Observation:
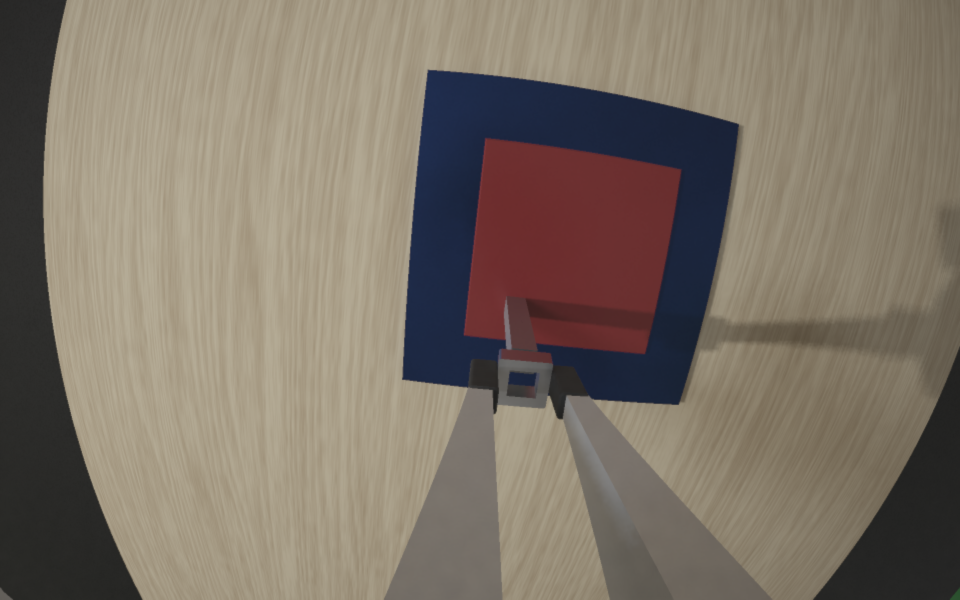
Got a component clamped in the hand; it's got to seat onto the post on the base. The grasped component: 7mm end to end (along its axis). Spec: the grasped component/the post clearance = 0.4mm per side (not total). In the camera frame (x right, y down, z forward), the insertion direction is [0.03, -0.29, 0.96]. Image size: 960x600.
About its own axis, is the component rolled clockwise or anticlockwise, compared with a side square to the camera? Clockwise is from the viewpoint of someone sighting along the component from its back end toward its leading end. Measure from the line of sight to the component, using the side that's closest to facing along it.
clockwise
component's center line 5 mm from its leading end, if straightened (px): (523, 381)

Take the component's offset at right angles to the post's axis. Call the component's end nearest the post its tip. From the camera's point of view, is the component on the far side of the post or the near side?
The far side
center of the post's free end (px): (522, 361)
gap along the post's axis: 0.7 mm
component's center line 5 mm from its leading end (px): (522, 381)
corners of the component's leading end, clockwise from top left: (499, 348), (551, 352), (543, 396), (494, 392)
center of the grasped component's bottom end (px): (522, 373)

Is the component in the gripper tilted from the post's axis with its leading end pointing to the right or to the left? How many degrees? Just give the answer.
right, 2.0°
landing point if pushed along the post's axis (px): (522, 372)
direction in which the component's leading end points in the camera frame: [0.05, -0.34, 0.94]
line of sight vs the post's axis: 25.0°
